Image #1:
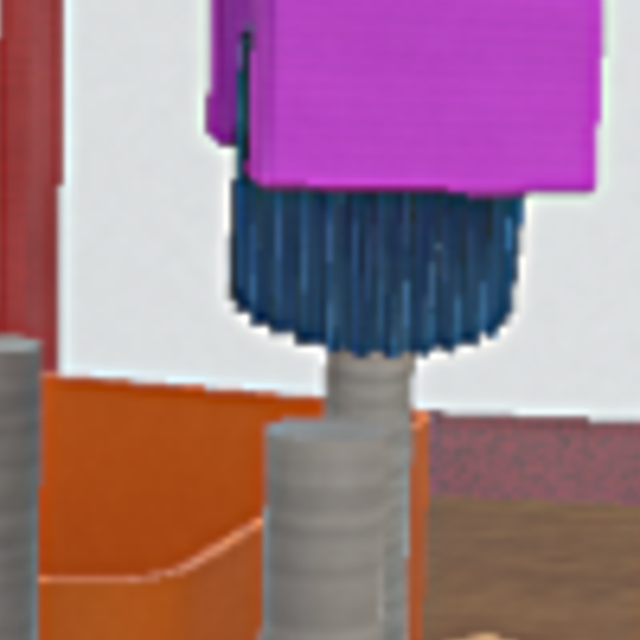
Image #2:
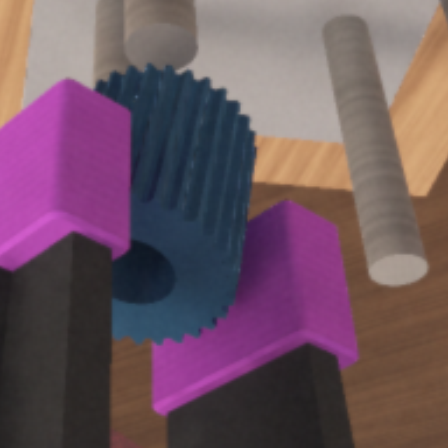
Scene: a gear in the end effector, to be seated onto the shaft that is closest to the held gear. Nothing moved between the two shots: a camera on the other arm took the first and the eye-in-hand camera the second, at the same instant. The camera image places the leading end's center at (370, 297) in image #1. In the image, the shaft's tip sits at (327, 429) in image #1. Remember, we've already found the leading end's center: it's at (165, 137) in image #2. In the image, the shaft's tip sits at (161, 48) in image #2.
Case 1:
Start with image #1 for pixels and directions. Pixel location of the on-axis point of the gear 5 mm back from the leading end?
(375, 243)

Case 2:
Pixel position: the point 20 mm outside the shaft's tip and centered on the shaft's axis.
(334, 194)

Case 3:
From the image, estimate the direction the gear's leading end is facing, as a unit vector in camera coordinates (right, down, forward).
[-0.12, 0.92, 0.38]

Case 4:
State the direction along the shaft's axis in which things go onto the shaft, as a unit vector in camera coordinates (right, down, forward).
[-0.05, 0.99, 0.13]

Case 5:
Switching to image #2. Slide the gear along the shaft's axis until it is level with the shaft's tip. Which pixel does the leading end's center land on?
(164, 75)

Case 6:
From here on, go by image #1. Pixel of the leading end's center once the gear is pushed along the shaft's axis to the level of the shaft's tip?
(366, 419)

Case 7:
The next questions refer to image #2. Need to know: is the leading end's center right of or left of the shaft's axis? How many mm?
Right, 0.3 mm

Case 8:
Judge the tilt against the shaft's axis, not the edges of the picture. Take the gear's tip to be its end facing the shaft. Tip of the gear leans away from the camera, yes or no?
Yes

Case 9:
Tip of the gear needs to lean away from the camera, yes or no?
No

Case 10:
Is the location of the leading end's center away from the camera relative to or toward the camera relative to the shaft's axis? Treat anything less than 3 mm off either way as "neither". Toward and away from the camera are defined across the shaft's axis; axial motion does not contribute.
Away

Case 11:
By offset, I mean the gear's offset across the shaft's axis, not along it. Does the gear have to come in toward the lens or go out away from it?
in

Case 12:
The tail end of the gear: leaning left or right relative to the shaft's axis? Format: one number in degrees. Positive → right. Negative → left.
-11.4

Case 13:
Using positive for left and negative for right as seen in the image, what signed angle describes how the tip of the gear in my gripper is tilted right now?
-11.4°
